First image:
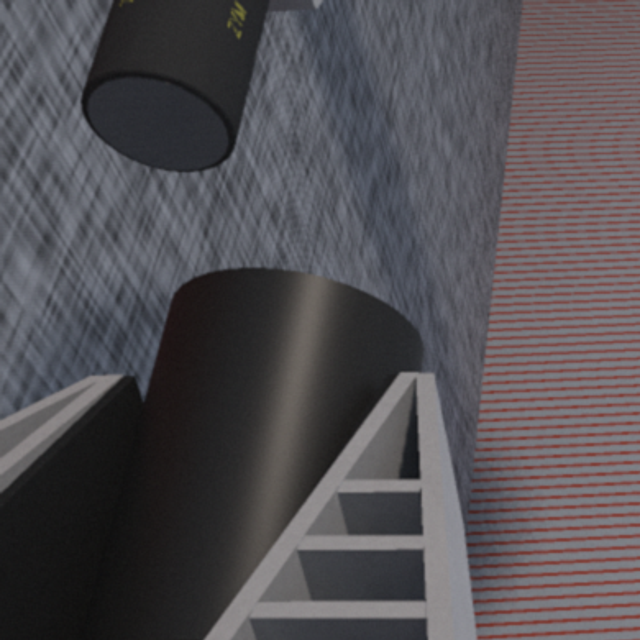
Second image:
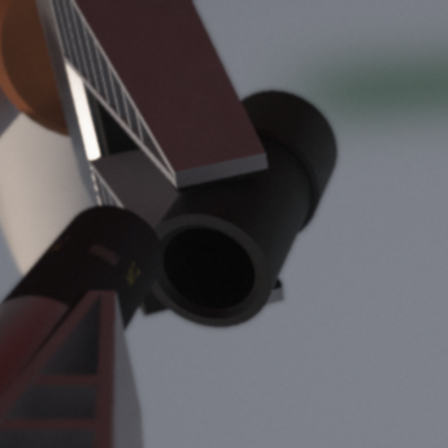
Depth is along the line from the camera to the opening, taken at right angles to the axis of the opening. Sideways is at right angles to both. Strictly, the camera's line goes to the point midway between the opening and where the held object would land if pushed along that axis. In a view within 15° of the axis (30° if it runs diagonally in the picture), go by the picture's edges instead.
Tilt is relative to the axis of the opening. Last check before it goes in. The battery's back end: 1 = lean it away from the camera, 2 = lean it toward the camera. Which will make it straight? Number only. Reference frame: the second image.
1
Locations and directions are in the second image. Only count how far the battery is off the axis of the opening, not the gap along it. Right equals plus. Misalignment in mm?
-13.8 mm
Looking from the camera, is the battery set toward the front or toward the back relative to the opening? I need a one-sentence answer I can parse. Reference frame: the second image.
It is set toward the front.
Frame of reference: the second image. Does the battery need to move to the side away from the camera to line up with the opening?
Yes
